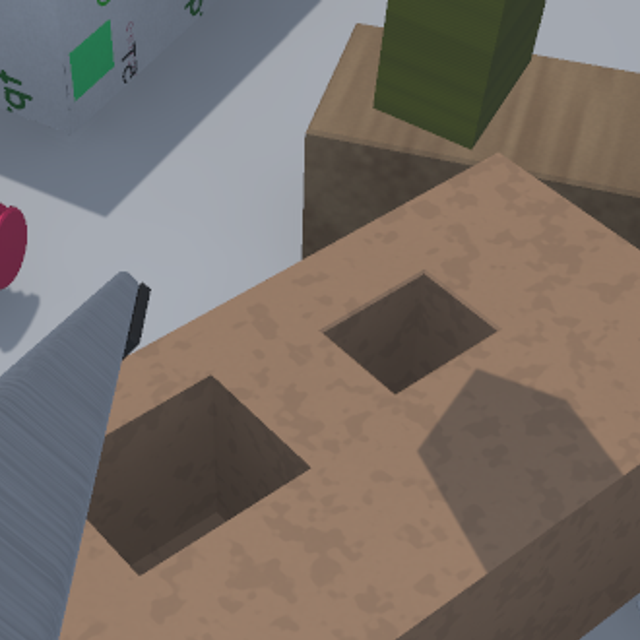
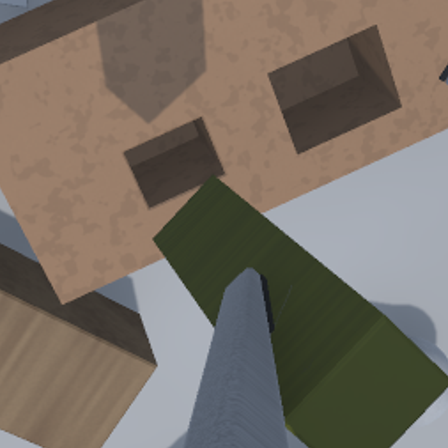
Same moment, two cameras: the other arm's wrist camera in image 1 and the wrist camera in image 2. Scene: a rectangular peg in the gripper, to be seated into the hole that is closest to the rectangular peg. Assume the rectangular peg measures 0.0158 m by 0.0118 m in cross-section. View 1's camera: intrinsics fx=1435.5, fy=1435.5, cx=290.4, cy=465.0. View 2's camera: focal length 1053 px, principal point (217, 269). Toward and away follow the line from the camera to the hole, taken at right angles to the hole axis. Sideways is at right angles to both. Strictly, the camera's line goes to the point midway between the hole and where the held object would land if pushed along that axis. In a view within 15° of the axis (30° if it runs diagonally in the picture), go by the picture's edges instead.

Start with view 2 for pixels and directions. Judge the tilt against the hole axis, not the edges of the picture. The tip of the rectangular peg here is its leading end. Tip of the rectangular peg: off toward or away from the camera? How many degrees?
Away, 7°
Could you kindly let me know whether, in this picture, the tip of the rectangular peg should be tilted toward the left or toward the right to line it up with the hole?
The tip should be tilted toward the right.
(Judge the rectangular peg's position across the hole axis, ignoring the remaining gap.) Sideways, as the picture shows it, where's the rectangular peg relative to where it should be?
Too far left
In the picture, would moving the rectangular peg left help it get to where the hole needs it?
No
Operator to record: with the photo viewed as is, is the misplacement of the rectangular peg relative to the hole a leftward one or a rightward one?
Leftward
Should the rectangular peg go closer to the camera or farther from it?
Farther
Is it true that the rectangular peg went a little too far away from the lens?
No
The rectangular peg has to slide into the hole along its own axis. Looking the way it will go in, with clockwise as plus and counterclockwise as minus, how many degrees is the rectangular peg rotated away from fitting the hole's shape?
-22°
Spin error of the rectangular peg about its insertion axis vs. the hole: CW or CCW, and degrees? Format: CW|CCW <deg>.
CCW 22
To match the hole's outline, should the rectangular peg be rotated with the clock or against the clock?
with
